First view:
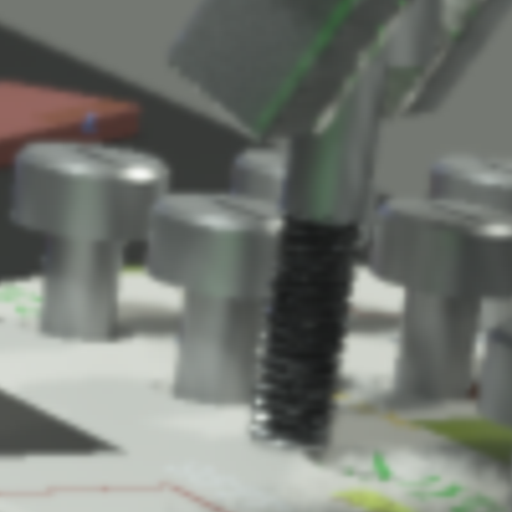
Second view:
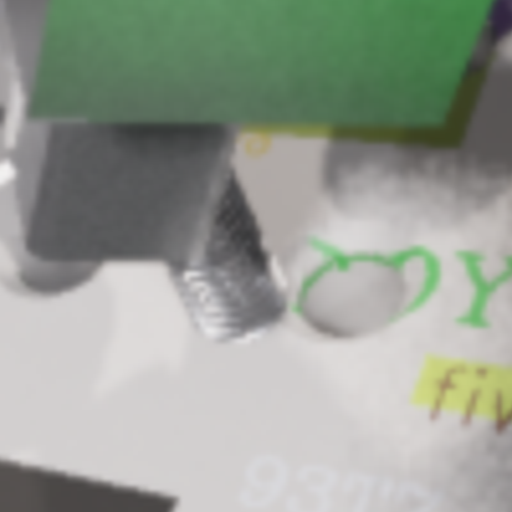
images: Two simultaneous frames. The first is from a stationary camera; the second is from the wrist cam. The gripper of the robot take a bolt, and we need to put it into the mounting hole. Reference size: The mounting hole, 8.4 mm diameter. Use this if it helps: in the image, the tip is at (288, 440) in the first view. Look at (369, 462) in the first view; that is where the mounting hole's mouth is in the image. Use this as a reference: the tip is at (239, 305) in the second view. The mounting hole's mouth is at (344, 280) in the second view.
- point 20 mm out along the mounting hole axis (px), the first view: (398, 240)
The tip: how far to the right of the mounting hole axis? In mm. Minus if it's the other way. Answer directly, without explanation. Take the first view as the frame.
-7.4
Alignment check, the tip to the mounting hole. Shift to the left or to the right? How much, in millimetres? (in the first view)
right, 7.4 mm
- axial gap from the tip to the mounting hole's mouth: 0.2 mm
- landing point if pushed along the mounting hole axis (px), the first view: (288, 443)
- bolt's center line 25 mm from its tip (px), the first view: (329, 165)
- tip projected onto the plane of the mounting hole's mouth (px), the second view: (240, 307)
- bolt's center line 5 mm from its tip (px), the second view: (221, 267)
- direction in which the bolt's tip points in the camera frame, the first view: [-0.16, 0.95, 0.26]
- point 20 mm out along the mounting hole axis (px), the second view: (269, 116)
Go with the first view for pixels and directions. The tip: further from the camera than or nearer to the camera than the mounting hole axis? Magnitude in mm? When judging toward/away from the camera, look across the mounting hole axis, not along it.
further, 3.6 mm
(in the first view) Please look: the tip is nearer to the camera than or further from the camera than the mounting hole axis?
further
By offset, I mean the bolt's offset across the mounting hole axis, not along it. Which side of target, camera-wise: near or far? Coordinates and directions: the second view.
Far.
